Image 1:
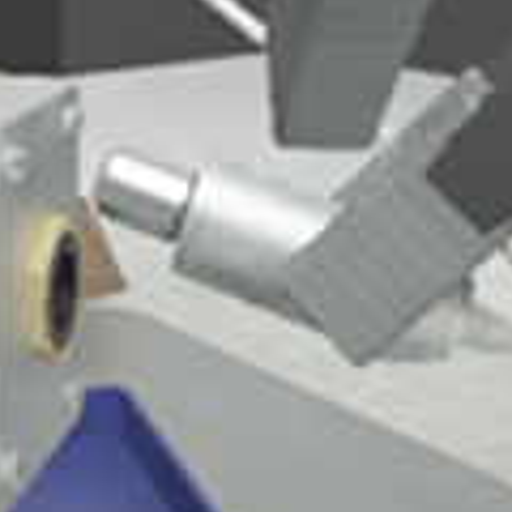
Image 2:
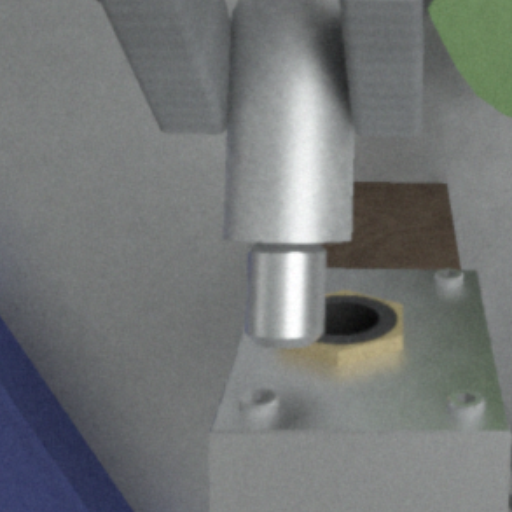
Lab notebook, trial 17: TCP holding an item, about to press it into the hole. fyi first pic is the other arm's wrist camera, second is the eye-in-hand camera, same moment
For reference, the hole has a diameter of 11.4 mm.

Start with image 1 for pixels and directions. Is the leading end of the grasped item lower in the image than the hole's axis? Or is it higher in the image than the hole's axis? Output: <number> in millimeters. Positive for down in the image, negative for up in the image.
-16.2

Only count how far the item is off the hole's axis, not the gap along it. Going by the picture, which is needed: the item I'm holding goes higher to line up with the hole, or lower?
lower

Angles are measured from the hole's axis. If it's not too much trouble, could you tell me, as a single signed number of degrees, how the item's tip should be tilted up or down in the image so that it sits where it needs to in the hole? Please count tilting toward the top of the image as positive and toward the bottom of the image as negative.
-17.5°

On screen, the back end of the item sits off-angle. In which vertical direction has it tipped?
Down

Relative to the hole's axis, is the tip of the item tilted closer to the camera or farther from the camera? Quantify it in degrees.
Closer, 5.5°

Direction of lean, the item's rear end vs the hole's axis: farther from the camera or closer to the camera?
Farther

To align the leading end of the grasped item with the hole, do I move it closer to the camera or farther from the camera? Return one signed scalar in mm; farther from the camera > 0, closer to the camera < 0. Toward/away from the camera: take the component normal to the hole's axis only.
-2.6

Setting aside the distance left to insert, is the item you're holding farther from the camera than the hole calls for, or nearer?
Farther
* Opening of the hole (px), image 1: [64, 290]
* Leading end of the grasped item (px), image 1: [102, 175]
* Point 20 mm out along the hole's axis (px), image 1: [206, 303]
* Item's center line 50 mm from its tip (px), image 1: [445, 314]
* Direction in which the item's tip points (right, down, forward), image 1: [-0.91, -0.35, 0.21]
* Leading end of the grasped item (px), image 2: [284, 343]
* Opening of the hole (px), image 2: [342, 318]
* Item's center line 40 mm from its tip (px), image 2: [293, 52]
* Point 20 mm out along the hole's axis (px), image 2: [344, 192]
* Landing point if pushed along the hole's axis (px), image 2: [284, 366]
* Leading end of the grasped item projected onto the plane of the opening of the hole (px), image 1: [78, 174]

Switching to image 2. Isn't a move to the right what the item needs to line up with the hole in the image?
Yes

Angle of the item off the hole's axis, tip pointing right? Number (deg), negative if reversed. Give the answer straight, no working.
-1.2
